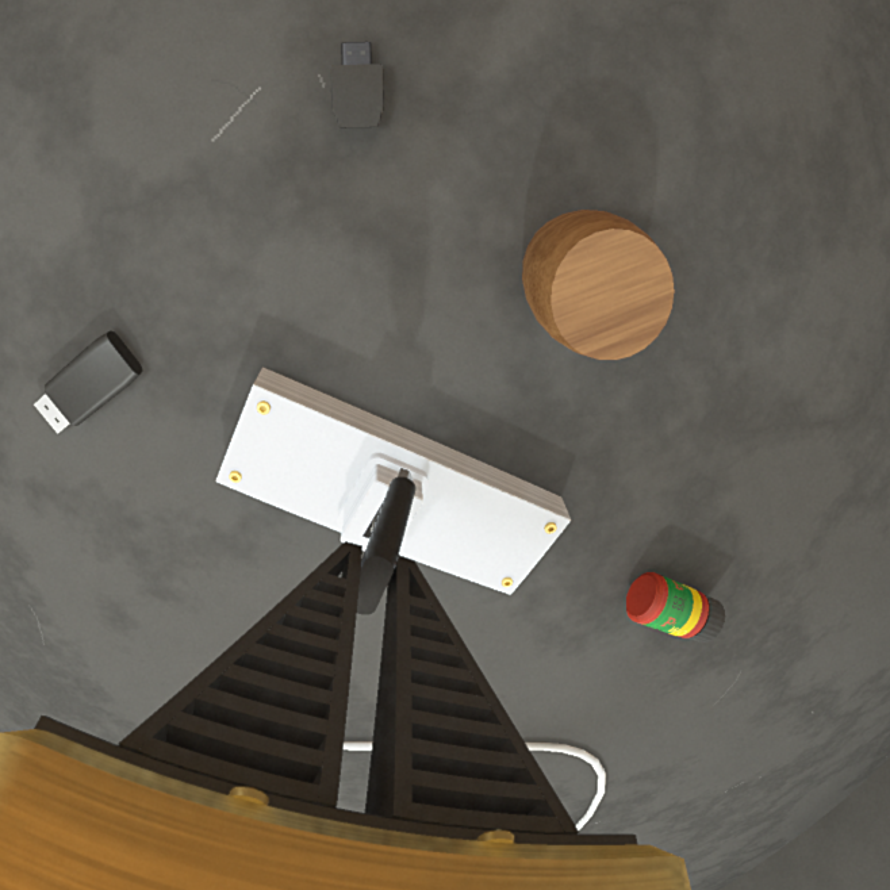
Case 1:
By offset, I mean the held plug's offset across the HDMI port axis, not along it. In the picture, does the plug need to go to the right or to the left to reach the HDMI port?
It needs to go to the left.
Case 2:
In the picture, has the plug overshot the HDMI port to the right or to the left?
It has overshot to the right.
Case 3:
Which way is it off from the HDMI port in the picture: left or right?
Right
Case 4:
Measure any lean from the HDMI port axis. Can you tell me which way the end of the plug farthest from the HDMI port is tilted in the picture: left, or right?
Left
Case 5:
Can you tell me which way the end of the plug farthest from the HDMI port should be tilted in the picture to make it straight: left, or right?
Right
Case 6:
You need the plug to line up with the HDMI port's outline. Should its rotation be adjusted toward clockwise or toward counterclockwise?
It should be adjusted toward clockwise.
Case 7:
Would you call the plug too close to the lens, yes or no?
Yes
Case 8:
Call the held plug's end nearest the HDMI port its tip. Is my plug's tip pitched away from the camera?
Yes.
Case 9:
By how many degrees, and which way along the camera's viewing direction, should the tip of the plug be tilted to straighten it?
4.5° toward the camera
